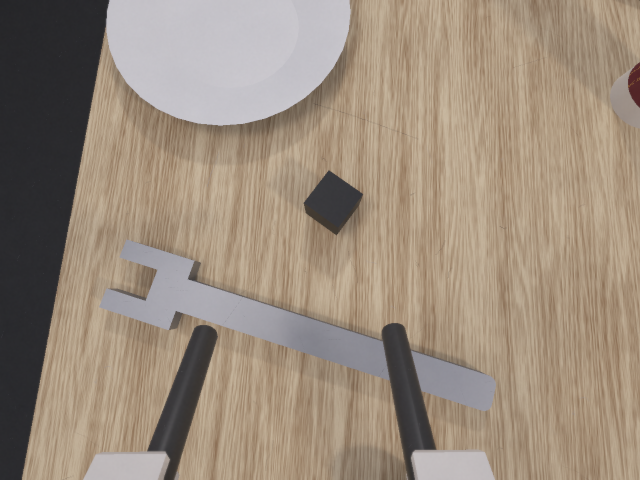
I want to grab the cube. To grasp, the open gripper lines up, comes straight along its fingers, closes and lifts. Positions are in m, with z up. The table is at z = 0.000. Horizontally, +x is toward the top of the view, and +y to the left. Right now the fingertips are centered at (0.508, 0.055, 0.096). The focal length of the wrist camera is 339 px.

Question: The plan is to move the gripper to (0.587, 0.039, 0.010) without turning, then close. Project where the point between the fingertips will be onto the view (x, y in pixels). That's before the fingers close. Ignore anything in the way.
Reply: (333, 199)

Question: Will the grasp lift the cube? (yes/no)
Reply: yes
